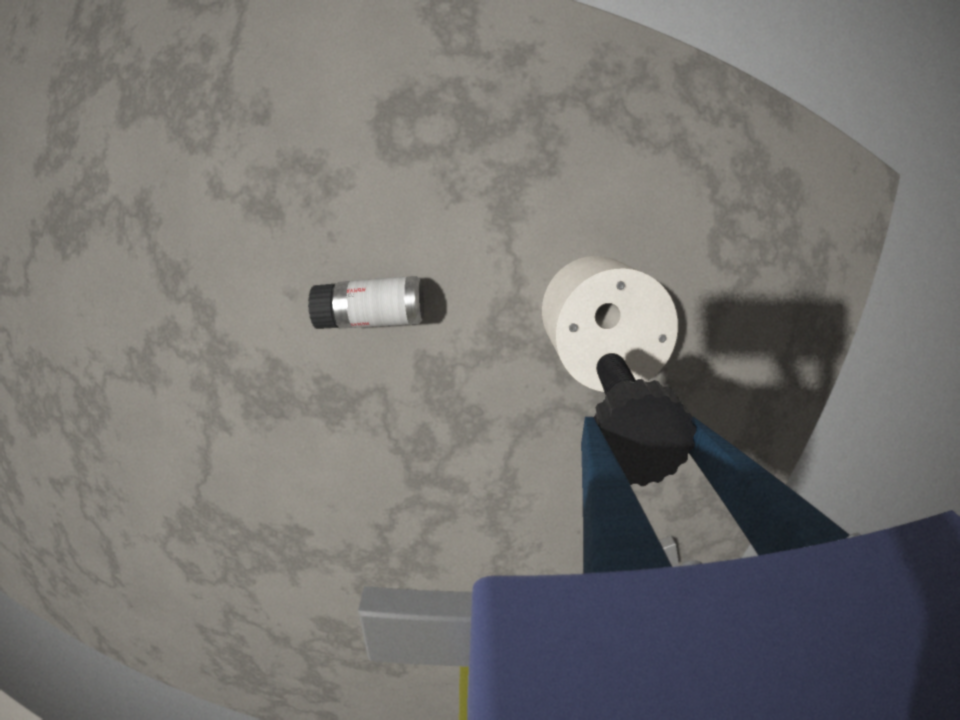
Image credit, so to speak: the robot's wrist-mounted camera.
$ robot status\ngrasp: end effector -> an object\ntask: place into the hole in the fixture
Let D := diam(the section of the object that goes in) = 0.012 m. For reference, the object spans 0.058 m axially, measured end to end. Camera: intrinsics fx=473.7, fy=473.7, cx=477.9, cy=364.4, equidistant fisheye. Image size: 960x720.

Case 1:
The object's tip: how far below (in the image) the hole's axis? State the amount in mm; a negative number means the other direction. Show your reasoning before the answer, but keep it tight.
Tip at (610, 366), hole at (607, 316)
Gap along the axis ≈ 43.2 mm
Pushed straight in, it lands at (585, 334)
Its miss has a component of 18.7 px toward the bottom of the picture
Scale that way ≈ 2.08 px/mm
Offset = 18.7 / 2.08 = 9.0 mm
Final answer: 9.0

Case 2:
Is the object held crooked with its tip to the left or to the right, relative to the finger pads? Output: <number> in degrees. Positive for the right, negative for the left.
6

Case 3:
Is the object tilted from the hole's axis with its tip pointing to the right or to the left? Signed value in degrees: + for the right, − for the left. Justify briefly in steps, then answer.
Tip at (610, 366)
50 mm back along its center line: (640, 428)
If it were straight, that would be at (656, 427)
The difference has a component of 15.8 px to the left
At about 3.2 px/mm, that's 15.8 / 3.2 = 4.9 mm
Its back end leans asin(4.9 / 50) = 6° that way, so its tip points to the right
Final answer: 6

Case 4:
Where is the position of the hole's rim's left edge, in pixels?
(594, 315)
